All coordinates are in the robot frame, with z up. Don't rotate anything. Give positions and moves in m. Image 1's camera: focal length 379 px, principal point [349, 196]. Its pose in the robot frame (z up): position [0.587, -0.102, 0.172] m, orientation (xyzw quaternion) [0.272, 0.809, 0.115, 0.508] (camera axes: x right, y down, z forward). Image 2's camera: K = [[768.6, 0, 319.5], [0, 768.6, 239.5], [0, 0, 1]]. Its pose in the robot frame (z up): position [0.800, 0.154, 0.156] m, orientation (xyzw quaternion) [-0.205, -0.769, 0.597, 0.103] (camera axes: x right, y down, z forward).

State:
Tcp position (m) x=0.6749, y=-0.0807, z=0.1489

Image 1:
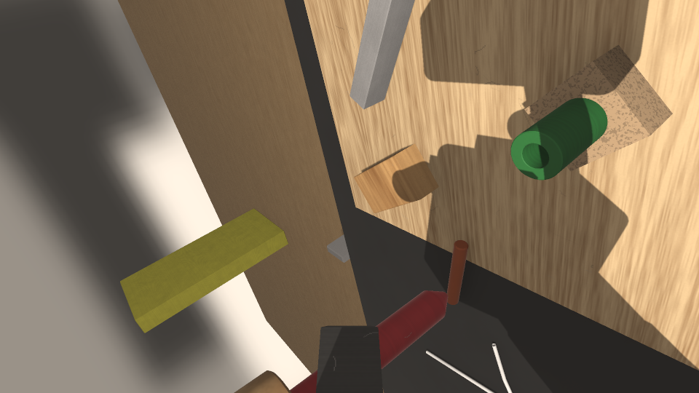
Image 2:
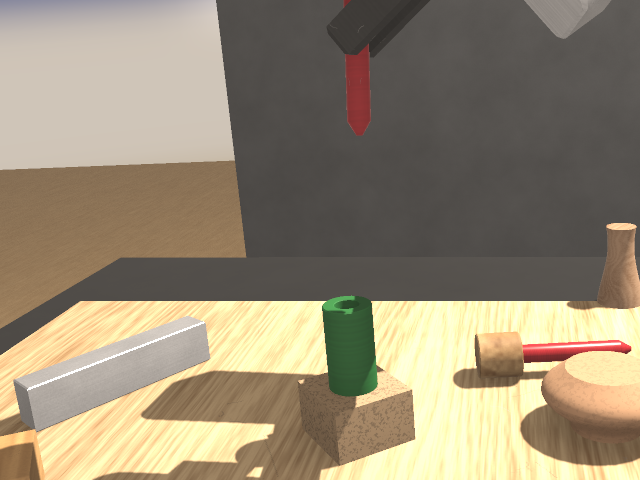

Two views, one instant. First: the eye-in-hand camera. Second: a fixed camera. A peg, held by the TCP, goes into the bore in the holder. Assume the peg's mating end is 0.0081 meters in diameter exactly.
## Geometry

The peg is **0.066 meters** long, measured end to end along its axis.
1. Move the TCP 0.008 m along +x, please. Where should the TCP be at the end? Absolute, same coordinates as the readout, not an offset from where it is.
x=0.6829, y=-0.0807, z=0.1489
